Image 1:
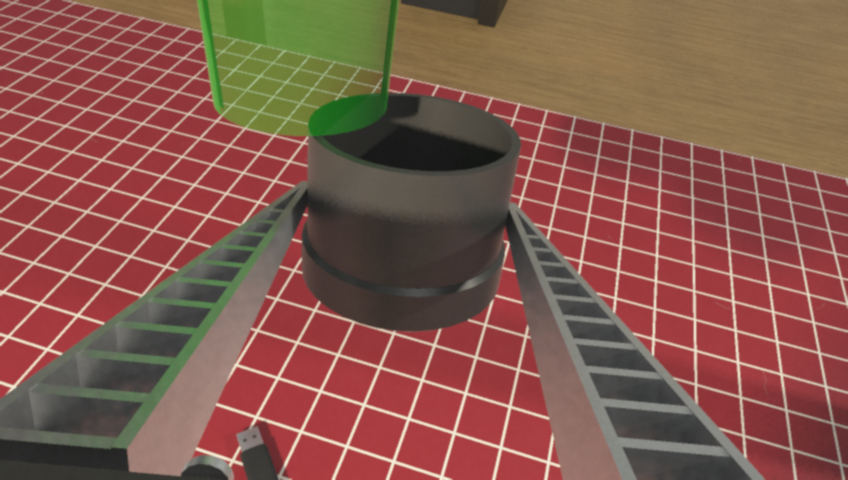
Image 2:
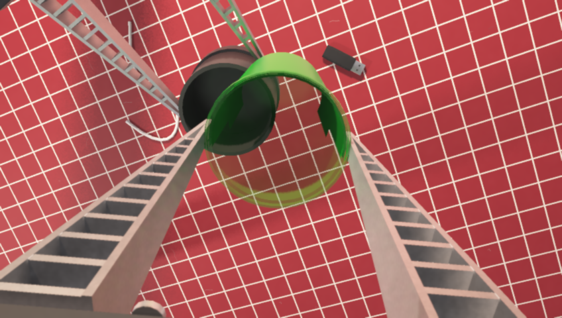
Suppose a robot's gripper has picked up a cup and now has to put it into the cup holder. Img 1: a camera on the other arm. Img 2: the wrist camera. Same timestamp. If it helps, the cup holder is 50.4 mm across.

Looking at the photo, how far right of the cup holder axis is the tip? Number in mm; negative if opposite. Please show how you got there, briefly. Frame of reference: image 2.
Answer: Tip at [281, 94], cup holder at [227, 111]
Gap along the axis ≈ 0.9 mm
Pushed straight in, it lands at [281, 93]
Its miss has a component of 48.6 px right
Scale that way ≈ 1.8 px/mm
Offset = 48.6 / 1.8 = 27.0 mm
=> 27.0
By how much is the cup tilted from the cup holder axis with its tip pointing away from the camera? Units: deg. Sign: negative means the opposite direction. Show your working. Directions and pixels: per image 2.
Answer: If it were straight, the cup would be seen about 16° from end-on
It's seen about 15° from end-on
Its rear end leans 16 - 15 = 1° closer to the camera, so its tip points farther from the camera
=> 1
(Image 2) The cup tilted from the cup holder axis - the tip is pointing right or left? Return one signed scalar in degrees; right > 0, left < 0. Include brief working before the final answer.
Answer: Tip at [281, 94]
50 mm back along its center line: [279, 123]
If it were straight, that would be at [279, 126]
The difference has a component of 1.6 px left
At about 2.26 px/mm, that's 1.6 / 2.26 = 0.7 mm
Its rear end leans asin(0.7 / 50) = 1° that way, so its tip points right
=> 1
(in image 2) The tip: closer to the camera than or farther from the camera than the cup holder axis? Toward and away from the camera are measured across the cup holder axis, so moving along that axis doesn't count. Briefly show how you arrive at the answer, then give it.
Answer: Image 2: tip at [281, 94], cup holder at [227, 111]
Image 1: tip at [302, 100], cup holder at [415, 128]
Let g be the gap along the axis, d the offset away from image 2's camera, and s the offset to the right in image 2
s ≈ 27.0 mm
In image 2 it looks -20.5 mm out along the axis: 0.35 g + 0.92 d - 0.15 s = -20.5
In image 1 it looks 4.1 mm out along the axis: 0.93 g + 0.24 d + 0.28 s = 4.1
Solving: g = 1.0 mm, d = -18.3 mm
=> closer
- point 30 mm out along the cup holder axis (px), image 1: [427, 8]
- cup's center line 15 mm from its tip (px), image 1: [301, 45]
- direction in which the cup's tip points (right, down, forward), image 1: [-0.09, 0.83, 0.55]
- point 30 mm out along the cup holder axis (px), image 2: [219, 131]
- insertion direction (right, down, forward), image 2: [0.02, -0.43, 0.90]
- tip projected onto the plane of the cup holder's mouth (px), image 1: [302, 103]
